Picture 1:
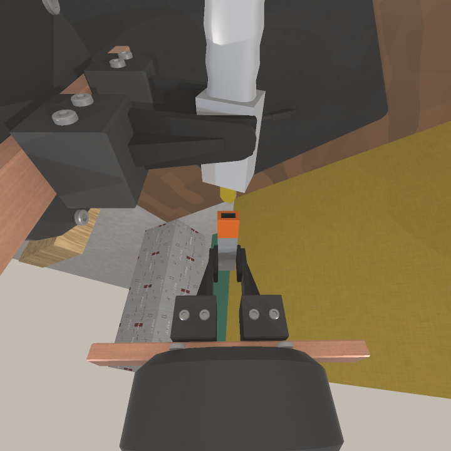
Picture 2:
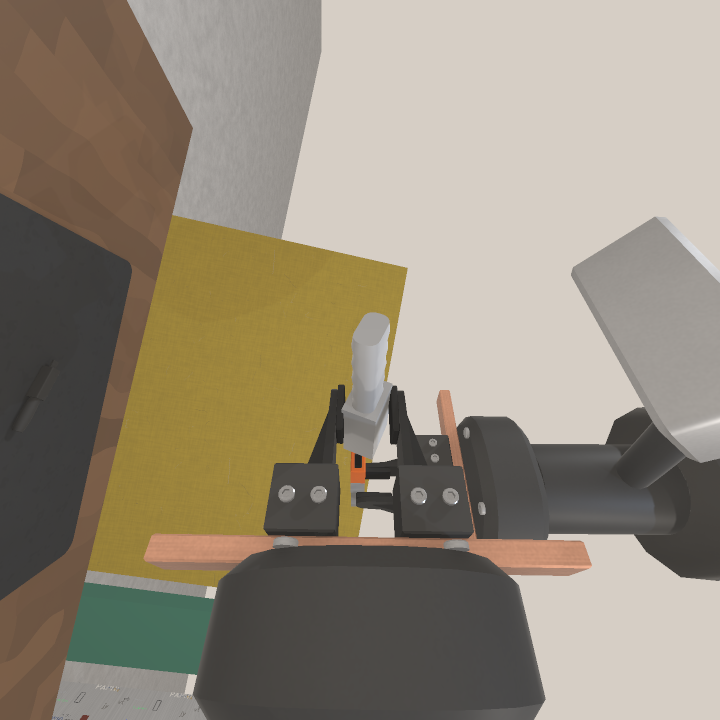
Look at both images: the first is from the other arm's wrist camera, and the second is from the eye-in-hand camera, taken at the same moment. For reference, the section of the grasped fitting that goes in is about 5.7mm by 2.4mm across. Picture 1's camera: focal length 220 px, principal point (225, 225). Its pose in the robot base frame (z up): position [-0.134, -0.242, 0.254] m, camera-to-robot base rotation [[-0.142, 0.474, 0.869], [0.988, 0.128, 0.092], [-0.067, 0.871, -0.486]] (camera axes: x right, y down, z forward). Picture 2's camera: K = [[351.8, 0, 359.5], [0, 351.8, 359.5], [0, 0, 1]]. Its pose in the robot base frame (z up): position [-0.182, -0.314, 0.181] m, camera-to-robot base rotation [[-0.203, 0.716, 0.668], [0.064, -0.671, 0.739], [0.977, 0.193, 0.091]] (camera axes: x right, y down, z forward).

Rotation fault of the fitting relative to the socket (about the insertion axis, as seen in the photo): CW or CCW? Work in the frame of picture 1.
CW
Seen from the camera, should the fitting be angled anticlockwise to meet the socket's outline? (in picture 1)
Yes
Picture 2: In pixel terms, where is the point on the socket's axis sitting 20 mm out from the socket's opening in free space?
(358, 438)
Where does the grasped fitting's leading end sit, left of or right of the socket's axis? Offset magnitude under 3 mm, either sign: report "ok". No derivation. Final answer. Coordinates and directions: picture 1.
ok
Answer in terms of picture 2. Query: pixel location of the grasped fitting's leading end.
(364, 450)
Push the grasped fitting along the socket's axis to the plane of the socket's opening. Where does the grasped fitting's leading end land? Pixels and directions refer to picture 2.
(364, 461)
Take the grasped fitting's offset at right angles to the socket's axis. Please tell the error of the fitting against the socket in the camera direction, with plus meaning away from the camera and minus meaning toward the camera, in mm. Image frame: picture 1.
-2.6 mm
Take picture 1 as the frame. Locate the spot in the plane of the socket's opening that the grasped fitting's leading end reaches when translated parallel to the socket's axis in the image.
(227, 219)
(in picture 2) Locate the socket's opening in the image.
(358, 460)
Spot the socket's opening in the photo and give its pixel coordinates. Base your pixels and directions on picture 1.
(228, 215)
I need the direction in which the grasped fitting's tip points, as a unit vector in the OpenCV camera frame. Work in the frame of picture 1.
[-0.01, 0.64, 0.77]
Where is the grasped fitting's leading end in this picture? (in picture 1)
(228, 201)
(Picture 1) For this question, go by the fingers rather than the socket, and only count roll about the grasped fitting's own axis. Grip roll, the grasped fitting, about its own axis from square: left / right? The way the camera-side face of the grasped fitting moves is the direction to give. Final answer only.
Left
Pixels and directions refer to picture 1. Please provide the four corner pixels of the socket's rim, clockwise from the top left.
(221, 213), (235, 213), (235, 217), (221, 217)
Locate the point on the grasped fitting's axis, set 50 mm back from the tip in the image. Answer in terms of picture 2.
(369, 374)
